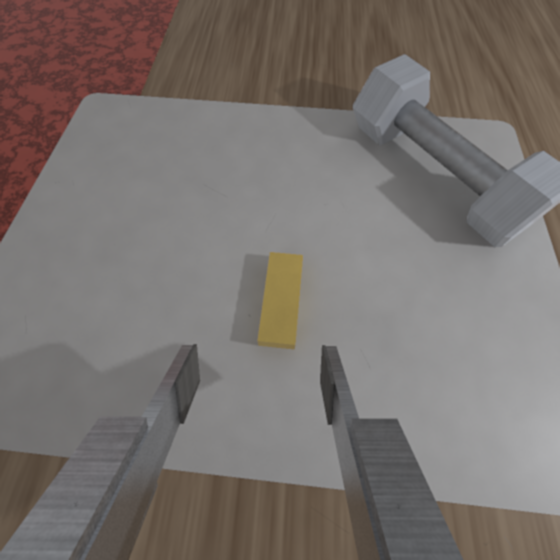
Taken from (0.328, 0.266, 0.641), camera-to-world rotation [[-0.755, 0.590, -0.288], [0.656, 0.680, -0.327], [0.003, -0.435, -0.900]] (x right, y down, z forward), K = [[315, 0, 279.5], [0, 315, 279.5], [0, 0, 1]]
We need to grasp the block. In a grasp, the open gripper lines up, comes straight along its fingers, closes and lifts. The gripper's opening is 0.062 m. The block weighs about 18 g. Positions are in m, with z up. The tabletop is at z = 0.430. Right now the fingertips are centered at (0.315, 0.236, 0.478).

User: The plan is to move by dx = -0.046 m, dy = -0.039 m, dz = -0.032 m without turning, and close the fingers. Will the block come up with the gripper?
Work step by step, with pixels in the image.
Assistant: Open fingertips: (232, 283) and (323, 284)
Their height above the table: 0.016 m
Way in: clear.
The fingers overlap it by 0.006 m from their tips.
Width at the pads: 0.024 m
Once gripped, the pads press on it about 5° from head-on.
Weight: about 18 g
Center of mass: (281, 298)
The pads can hold that.
Answer: Yes
